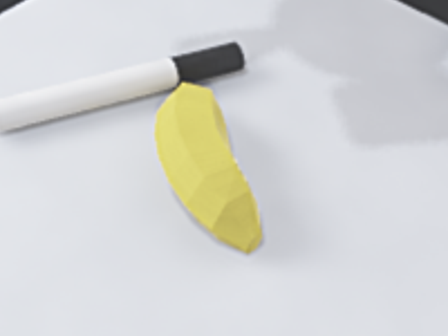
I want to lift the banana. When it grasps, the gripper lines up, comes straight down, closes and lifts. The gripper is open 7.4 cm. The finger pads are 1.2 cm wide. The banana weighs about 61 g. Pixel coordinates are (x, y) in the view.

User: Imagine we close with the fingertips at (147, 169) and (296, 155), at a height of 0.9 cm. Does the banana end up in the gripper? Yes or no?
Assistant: Yes
